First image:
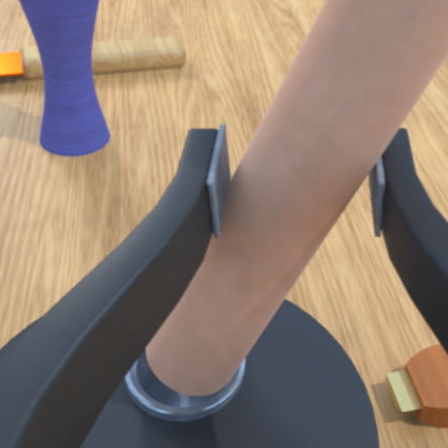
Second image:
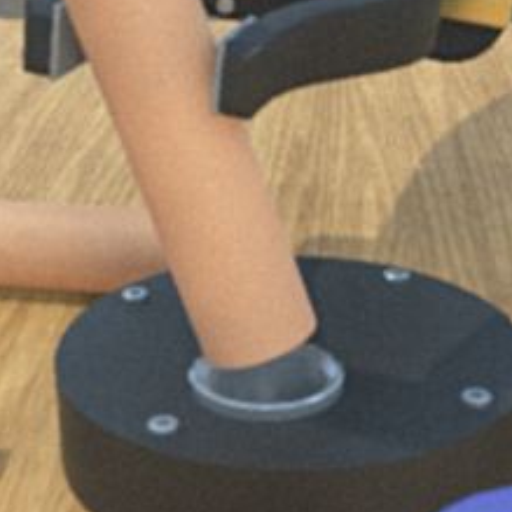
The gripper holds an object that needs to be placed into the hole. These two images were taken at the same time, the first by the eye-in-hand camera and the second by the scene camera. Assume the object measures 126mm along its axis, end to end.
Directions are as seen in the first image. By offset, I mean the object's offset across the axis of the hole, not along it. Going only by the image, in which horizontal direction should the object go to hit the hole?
Leftward

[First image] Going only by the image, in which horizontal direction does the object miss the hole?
Rightward

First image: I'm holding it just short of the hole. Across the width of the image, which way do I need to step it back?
To the left.

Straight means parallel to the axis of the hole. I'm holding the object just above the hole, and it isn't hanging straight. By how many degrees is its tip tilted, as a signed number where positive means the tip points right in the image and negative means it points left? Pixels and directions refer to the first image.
-19°

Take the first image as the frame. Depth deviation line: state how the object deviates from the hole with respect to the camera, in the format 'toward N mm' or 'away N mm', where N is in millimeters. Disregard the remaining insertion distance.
toward 2.6 mm

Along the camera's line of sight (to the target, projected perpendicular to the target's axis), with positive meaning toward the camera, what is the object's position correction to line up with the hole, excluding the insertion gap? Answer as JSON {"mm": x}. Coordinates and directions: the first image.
{"mm": -2.6}
